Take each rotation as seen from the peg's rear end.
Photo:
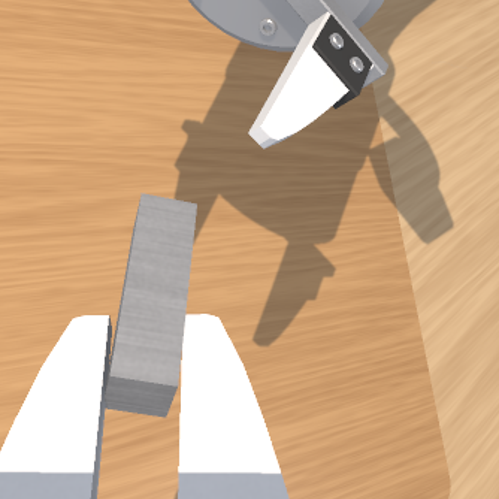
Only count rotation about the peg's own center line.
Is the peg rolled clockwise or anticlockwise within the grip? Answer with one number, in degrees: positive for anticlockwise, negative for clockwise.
-13
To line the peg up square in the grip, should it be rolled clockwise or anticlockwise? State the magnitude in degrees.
Anticlockwise, 13 degrees
